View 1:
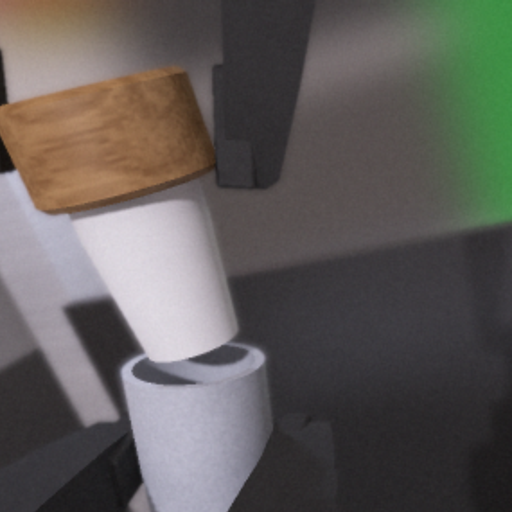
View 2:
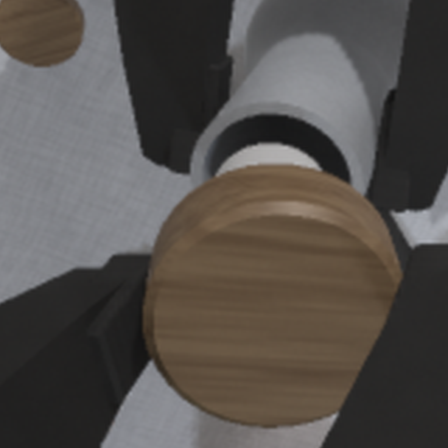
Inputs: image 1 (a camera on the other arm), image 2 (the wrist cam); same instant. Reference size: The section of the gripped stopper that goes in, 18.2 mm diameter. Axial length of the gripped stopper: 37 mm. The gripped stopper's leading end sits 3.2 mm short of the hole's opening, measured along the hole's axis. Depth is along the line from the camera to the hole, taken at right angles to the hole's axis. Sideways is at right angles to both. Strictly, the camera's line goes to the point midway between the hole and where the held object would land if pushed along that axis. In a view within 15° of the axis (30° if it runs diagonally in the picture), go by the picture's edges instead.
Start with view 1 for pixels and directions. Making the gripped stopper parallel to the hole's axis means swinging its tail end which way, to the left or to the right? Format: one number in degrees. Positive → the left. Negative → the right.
-12
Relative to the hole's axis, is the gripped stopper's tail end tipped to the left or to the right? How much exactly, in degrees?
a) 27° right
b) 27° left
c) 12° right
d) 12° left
d
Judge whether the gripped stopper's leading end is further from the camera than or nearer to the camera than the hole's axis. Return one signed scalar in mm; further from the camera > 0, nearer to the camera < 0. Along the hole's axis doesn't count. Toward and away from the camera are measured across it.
+0.8
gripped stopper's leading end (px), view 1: (194, 342)
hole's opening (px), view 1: (194, 363)
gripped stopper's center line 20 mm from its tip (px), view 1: (142, 215)
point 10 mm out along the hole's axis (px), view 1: (184, 301)
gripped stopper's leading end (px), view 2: (271, 196)
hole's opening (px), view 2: (277, 181)
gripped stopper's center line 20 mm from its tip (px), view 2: (276, 256)
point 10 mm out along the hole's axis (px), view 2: (262, 210)
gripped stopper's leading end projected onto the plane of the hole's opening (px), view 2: (276, 187)
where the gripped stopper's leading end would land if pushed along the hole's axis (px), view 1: (197, 361)
